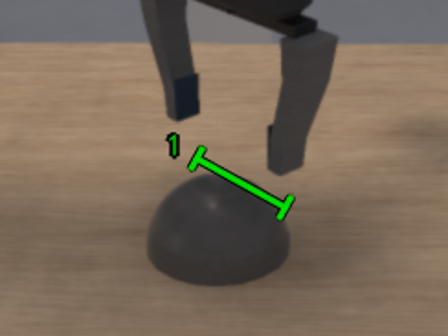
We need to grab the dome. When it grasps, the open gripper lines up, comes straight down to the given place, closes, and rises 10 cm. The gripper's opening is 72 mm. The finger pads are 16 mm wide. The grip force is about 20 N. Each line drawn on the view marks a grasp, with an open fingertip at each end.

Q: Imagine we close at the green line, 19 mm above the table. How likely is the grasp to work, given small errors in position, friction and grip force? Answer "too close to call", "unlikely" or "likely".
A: unlikely
